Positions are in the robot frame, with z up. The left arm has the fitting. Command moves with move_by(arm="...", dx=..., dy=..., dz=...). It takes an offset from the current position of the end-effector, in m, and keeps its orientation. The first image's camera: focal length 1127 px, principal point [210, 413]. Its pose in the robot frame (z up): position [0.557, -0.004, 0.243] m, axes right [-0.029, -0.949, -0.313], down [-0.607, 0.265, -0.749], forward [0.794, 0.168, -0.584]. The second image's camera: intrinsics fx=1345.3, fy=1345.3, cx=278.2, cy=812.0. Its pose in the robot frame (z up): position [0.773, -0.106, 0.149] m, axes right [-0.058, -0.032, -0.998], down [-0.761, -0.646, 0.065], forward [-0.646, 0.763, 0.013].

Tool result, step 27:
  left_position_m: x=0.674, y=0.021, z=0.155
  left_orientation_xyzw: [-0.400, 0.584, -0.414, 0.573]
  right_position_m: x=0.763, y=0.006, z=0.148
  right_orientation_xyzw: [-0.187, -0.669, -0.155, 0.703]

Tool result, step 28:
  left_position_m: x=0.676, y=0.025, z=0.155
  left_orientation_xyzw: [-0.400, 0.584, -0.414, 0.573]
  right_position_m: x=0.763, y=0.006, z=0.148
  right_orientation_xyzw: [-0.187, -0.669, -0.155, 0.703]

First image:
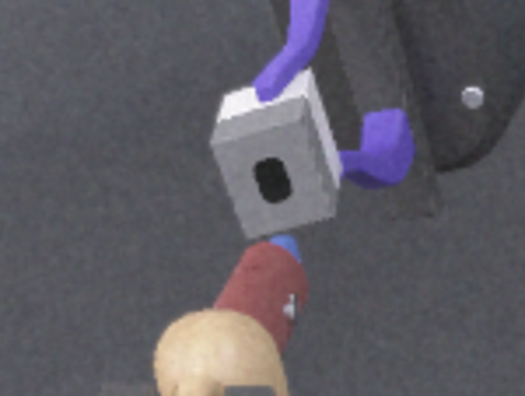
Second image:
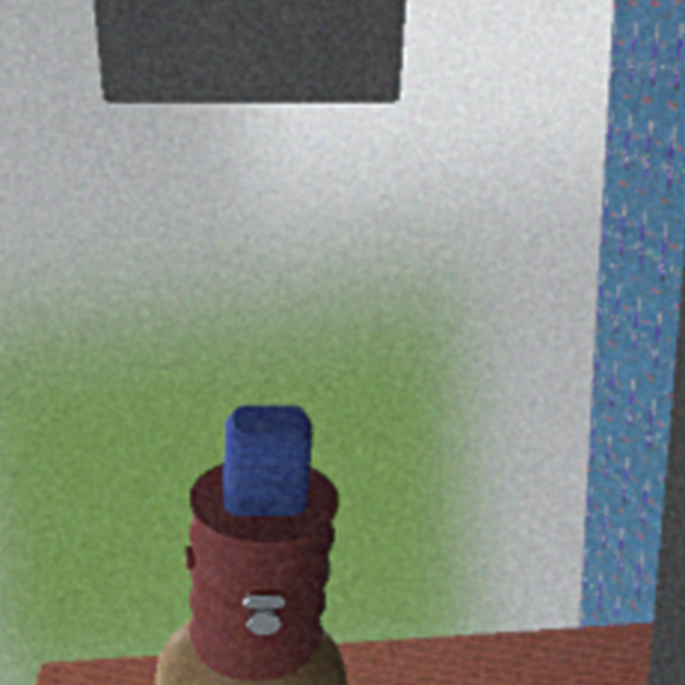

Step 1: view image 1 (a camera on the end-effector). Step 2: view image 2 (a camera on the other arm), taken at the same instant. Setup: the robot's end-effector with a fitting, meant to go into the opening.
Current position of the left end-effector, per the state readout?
x=0.676, y=0.025, z=0.155

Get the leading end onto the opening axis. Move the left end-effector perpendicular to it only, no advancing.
move_by(arm="left", dx=0.001, dy=0.005, dz=0.001)

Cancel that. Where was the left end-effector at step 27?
x=0.674, y=0.021, z=0.155
